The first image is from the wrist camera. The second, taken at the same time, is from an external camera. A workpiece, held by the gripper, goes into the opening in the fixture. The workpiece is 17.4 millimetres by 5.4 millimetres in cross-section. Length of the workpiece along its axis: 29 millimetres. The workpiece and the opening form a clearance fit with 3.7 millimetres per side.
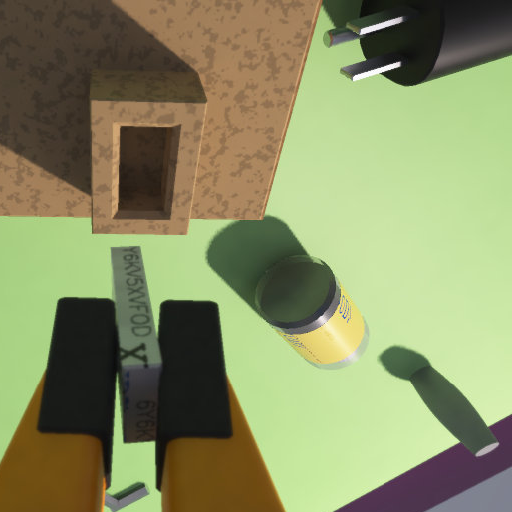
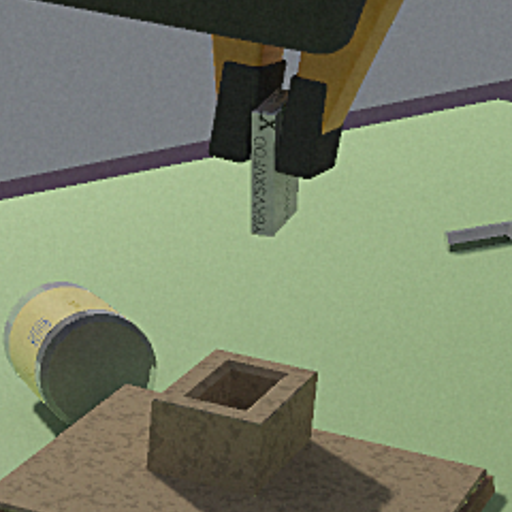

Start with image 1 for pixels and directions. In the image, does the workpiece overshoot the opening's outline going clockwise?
No.
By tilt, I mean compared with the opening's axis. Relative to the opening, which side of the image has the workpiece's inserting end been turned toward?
Left
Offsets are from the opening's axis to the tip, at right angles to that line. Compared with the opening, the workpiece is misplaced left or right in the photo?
Left
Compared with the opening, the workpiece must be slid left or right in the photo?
Right
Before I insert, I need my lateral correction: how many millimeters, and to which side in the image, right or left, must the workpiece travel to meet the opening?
5.4 mm, right
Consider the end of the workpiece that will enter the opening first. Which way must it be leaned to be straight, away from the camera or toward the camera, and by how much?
Toward the camera, 5°
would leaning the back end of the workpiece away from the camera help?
yes
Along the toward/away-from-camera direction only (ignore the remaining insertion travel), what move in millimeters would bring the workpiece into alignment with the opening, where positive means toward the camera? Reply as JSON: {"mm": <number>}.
{"mm": -1.9}
